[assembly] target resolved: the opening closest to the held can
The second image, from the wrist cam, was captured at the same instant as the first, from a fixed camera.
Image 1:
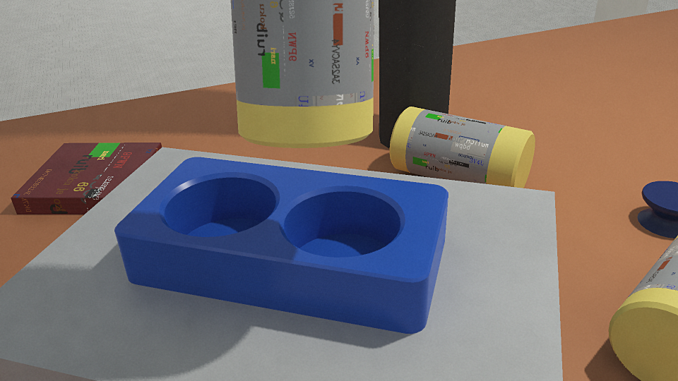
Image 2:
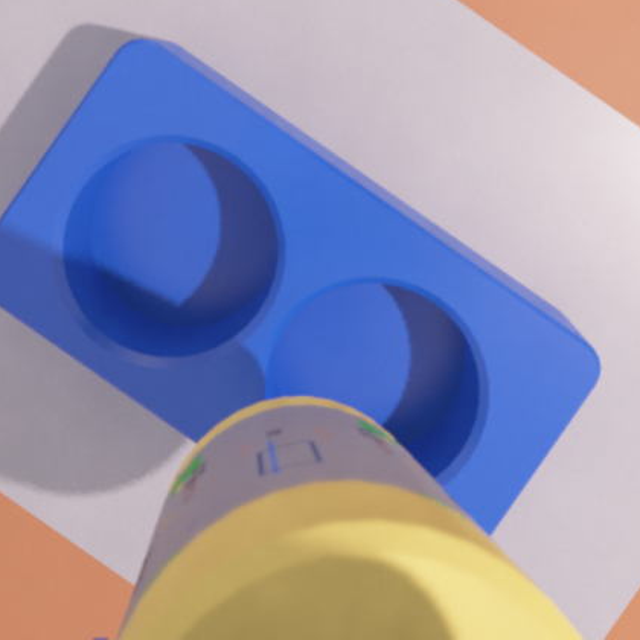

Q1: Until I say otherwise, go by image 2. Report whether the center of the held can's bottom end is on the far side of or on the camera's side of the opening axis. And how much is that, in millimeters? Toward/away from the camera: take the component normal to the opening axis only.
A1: far side, 9.1 mm
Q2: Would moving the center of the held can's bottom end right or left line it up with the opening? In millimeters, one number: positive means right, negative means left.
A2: 16.1
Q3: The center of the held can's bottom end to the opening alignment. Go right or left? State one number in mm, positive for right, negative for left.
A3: 16.1
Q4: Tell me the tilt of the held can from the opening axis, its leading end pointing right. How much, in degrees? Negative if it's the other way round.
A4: -6
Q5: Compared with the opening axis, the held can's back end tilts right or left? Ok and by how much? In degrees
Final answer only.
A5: right, 6°
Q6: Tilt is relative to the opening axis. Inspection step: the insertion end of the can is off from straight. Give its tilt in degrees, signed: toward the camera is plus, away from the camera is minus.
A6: -14°
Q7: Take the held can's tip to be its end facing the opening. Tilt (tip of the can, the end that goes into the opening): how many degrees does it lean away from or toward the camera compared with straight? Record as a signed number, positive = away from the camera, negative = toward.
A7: 14°
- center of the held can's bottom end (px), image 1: (306, 134)
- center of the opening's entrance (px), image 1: (341, 218)
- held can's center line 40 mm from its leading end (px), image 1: (303, 25)
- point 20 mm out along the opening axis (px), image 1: (340, 179)
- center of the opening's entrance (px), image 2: (372, 393)
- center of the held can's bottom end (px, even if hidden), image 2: (295, 539)
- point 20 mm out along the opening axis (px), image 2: (375, 428)
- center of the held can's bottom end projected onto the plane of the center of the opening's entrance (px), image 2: (304, 432)
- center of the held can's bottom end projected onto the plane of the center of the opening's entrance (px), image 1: (312, 237)
